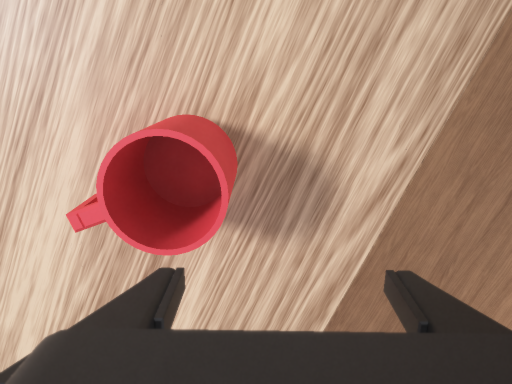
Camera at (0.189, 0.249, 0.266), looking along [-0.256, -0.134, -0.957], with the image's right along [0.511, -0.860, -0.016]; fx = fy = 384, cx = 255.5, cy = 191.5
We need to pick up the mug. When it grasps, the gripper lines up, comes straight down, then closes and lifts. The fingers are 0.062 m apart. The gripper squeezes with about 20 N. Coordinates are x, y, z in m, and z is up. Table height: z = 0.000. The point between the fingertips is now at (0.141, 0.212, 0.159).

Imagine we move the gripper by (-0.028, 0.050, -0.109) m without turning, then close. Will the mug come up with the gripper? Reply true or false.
false

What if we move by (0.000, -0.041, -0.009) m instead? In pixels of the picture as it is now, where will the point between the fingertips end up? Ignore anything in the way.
(383, 320)
